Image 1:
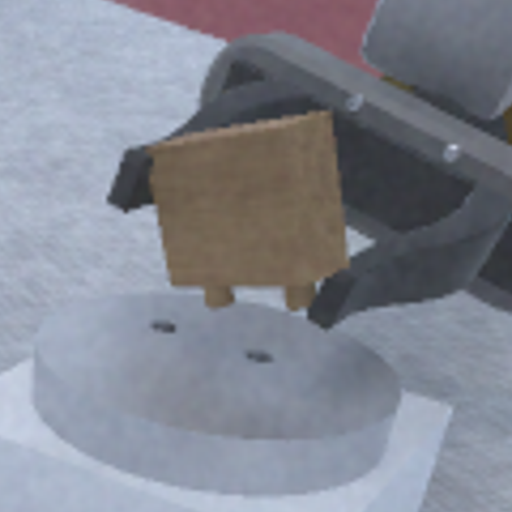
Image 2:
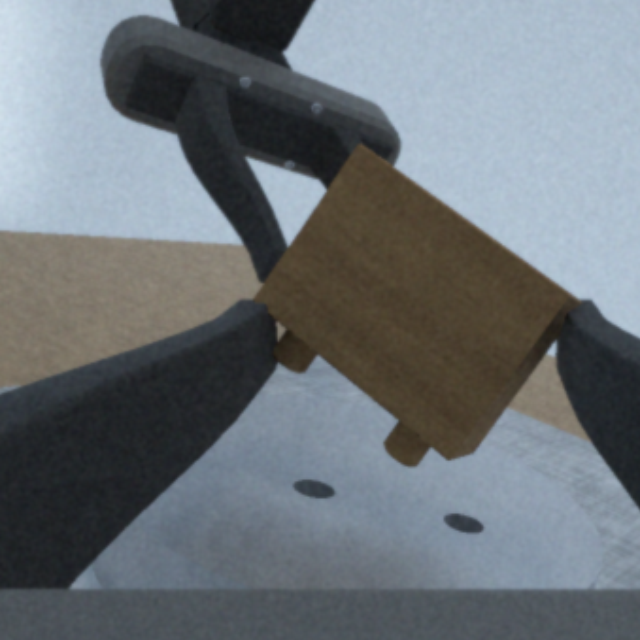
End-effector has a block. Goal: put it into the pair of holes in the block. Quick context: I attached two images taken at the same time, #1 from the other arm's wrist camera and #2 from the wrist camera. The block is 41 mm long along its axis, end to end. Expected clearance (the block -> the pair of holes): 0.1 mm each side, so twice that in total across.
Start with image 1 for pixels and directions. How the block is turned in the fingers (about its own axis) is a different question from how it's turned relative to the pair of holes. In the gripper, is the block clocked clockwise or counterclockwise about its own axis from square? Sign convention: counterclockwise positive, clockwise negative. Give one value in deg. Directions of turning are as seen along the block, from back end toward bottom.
-19

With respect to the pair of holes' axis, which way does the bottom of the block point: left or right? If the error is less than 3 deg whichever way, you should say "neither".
right

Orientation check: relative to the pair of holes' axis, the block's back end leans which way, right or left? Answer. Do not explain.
left

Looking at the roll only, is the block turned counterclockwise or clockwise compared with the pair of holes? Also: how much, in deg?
21 deg clockwise

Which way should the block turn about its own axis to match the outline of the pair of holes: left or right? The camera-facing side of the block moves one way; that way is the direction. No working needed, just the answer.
right

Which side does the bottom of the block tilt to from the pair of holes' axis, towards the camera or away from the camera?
towards

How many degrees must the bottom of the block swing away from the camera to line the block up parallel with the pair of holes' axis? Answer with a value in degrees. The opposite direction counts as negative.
5

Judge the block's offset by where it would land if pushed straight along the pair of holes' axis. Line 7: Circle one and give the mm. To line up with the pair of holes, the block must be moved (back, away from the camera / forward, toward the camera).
Back, away from the camera, 9 mm
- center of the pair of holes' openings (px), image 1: [211, 341]
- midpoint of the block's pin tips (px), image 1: [259, 305]
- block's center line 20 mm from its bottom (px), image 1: [246, 222]
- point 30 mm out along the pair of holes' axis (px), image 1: [233, 224]
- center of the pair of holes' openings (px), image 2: [389, 506]
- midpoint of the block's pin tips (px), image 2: [341, 408]
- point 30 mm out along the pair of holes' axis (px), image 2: [428, 346]
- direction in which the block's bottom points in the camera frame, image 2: [-0.58, 0.81, 0.11]
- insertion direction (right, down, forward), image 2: [-0.24, 0.95, 0.18]
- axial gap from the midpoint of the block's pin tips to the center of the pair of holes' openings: 14 mm
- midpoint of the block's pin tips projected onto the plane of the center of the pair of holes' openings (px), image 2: [325, 481]
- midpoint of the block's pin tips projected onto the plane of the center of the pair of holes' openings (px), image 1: [248, 360]

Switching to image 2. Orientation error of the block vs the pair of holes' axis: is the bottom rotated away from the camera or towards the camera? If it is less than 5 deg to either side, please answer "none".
none

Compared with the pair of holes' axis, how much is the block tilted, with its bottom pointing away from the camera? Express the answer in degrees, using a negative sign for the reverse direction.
-2

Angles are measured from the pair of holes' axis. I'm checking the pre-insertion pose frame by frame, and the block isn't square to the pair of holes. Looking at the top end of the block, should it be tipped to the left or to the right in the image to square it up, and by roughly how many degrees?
To the left, about 21°

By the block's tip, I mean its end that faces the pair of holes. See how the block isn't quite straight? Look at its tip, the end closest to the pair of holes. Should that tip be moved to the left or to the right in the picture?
Right
